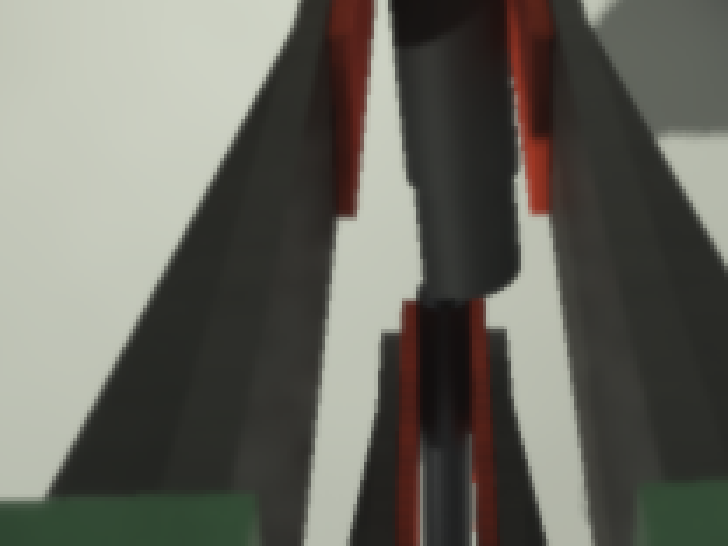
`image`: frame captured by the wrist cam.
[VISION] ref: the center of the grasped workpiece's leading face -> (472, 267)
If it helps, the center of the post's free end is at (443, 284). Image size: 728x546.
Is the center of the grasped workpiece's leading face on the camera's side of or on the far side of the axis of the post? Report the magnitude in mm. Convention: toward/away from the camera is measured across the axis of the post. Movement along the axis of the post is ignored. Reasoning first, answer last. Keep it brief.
Leading end at (472, 267), post at (443, 284)
Gap along the axis ≈ 5.8 mm
Pushed straight on, it lands at (472, 306)
Its miss has a component of 22.1 px towards the camera
Scale that way ≈ 5.55 px/mm
Offset = 22.1 / 5.55 = 4.0 mm
Answer: 4.0 mm to the camera's side

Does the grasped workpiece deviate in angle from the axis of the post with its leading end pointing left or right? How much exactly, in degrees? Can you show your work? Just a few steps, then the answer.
Leading end at (472, 267)
30 mm back along its center line: (451, 48)
If it were straight, that would be at (470, 59)
The difference has a component of 18.4 px left
At about 7.96 px/mm, that's 18.4 / 7.96 = 2.3 mm
Its back end leans asin(2.3 / 30) = 4° that way, so its leading end points right
Answer: 4 degrees right

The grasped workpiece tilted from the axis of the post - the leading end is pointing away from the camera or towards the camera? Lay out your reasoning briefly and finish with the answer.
If it were straight, the grasped workpiece would be seen about 50° from end-on
It's seen about 56° from end-on
Its back end leans 56 - 50 = 6° away from the camera, so its leading end points towards the camera
Answer: towards

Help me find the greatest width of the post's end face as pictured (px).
40

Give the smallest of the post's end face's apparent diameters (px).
29

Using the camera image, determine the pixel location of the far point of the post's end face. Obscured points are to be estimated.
(443, 270)

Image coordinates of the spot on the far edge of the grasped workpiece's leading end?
(471, 237)
